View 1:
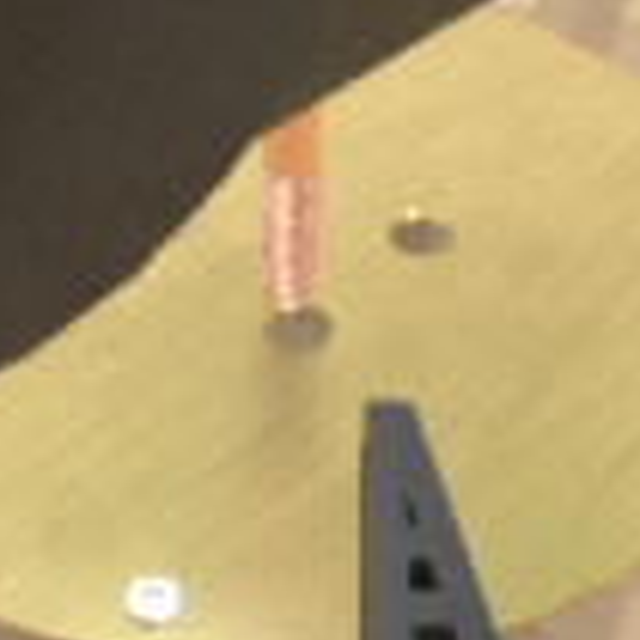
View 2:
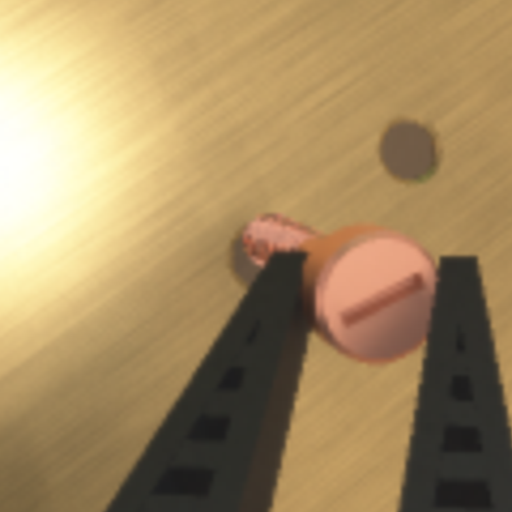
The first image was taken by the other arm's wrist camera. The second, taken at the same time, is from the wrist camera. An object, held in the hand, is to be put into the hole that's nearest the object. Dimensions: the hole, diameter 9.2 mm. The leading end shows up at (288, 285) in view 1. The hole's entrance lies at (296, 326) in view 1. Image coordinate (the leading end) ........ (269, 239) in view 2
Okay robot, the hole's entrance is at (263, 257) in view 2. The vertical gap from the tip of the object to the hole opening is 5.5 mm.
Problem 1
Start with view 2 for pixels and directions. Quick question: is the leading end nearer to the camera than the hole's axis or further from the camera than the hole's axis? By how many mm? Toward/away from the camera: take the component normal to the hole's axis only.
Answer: Nearer, 1 mm

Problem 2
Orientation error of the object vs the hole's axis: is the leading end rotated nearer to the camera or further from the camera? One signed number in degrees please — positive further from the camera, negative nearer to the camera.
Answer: +2

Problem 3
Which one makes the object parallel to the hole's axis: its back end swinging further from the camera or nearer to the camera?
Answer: Further

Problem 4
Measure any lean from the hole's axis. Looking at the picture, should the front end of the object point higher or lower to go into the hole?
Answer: lower
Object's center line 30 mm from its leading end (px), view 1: (291, 133)
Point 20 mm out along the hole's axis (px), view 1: (299, 216)
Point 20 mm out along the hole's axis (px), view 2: (305, 258)
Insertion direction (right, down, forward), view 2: [-0.45, -0.07, 0.89]
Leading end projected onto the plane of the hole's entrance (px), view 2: (258, 239)
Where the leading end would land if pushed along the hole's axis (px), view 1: (287, 314)
